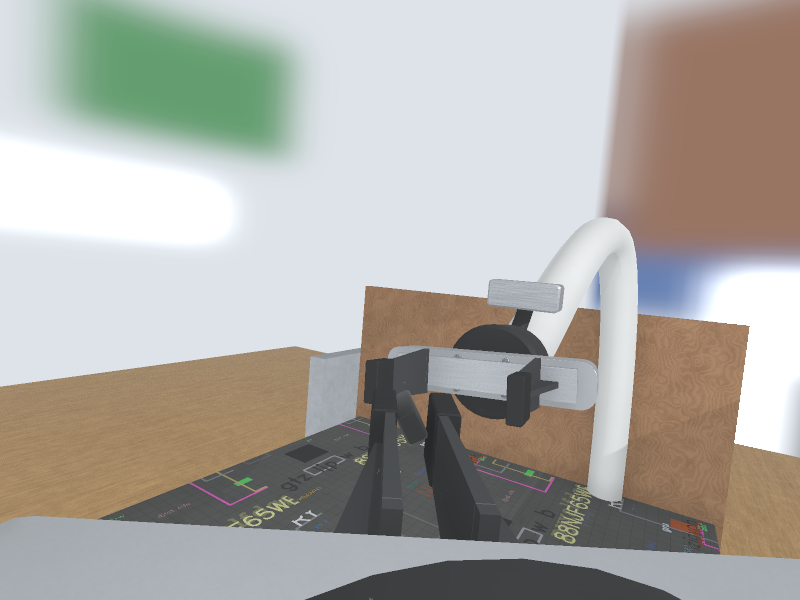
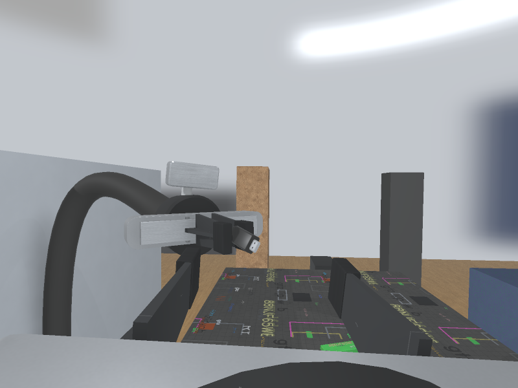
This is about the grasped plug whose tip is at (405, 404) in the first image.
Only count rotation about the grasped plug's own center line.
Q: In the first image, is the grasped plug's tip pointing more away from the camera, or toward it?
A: away

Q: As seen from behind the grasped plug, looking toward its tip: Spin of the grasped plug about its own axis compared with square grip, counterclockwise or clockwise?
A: counterclockwise
